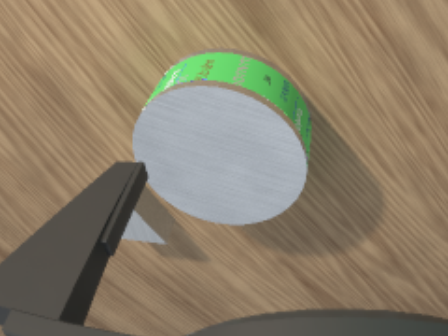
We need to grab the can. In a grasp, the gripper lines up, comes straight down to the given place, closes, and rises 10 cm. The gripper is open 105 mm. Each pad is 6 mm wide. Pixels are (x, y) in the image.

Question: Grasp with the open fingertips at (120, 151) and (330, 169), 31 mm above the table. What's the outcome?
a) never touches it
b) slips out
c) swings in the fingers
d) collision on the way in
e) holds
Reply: e
